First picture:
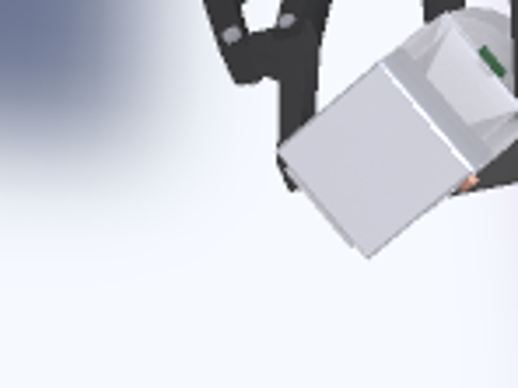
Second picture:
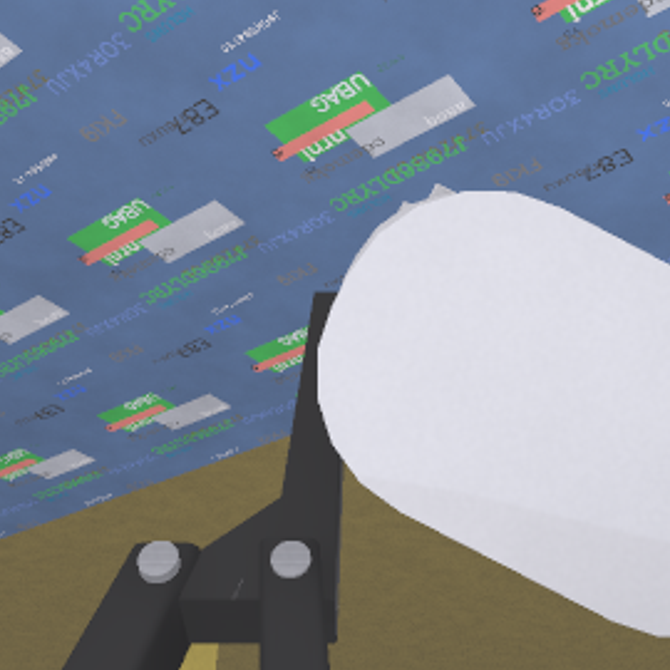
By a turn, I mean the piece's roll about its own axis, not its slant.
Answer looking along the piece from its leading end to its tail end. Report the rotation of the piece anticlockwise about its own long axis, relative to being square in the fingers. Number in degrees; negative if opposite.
+28
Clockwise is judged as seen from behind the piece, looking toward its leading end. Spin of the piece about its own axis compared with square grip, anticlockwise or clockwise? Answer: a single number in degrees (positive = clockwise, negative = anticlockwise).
+28
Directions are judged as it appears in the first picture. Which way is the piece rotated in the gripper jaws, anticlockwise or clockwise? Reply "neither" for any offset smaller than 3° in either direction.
Anticlockwise
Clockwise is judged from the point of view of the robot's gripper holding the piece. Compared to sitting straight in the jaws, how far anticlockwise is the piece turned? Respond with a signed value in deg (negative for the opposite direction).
-28
